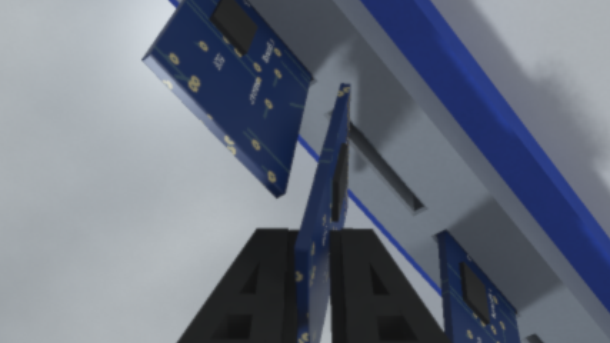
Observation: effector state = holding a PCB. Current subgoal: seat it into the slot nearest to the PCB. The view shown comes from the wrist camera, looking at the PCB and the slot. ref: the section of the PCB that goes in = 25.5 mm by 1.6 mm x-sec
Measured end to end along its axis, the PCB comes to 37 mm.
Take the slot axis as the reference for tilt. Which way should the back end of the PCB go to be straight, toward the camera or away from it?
Toward the camera, by 2°.
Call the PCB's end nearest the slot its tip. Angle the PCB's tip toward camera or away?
away
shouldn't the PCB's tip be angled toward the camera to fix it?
no
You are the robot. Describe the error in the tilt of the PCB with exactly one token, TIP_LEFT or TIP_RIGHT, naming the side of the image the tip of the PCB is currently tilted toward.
TIP_RIGHT
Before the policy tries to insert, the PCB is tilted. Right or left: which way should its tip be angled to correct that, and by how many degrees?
Left, 4 degrees
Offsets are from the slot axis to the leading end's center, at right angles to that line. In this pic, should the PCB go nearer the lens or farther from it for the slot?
Farther
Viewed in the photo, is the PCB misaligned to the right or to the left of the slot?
Left
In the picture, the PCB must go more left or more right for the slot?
More right
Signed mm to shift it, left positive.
-6 mm
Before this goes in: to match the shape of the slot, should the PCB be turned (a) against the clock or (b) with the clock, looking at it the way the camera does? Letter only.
a
